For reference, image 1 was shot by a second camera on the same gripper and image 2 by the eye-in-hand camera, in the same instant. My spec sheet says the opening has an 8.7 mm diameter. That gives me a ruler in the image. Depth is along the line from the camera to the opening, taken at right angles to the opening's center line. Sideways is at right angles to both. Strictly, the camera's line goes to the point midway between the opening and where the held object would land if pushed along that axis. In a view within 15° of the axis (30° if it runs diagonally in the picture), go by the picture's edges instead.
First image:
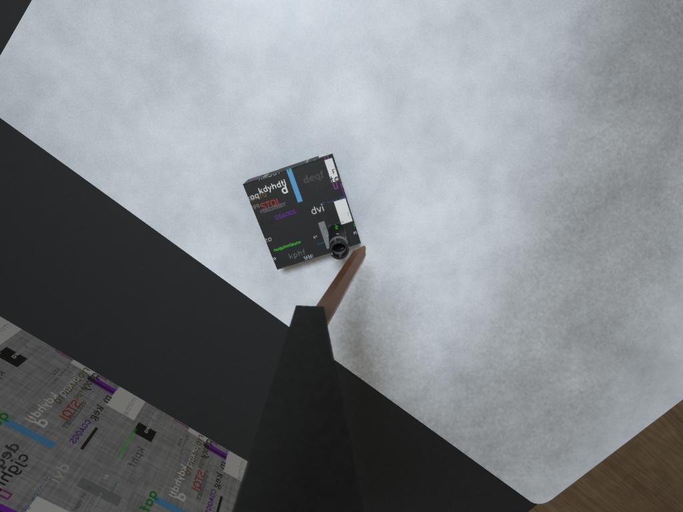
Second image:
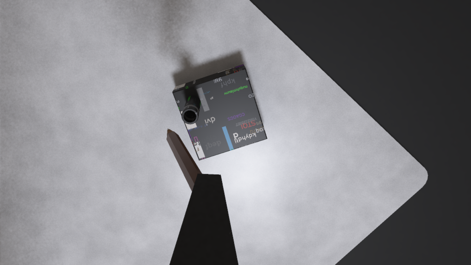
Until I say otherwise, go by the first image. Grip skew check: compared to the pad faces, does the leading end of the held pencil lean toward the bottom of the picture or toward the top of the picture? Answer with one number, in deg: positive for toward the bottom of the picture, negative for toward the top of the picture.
-2

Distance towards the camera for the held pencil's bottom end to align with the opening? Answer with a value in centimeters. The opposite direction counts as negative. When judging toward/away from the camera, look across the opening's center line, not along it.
-0.25

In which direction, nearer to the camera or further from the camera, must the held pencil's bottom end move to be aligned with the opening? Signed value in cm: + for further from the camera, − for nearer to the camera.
0.25

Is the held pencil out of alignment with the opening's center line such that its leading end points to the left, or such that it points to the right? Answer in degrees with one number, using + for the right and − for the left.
16

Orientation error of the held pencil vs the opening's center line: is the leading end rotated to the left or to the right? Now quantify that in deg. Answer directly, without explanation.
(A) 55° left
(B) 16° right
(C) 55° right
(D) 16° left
B

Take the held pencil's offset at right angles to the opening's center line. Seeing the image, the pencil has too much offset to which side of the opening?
The right
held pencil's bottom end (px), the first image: [365, 245]
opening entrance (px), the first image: [339, 250]
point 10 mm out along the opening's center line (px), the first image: [340, 256]
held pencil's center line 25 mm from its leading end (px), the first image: [355, 260]
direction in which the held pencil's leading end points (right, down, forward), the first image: [0.24, -0.33, 0.91]
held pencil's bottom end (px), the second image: [167, 128]
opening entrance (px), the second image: [189, 116]
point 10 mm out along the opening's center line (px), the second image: [188, 120]
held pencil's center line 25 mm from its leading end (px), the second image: [174, 141]
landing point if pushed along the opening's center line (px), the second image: [169, 124]
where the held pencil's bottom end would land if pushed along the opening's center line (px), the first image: [363, 240]

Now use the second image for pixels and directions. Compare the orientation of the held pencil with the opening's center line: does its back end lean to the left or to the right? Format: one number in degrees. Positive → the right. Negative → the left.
15

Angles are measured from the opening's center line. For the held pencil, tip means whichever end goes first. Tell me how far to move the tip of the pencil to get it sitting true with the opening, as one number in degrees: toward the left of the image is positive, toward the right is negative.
-15°
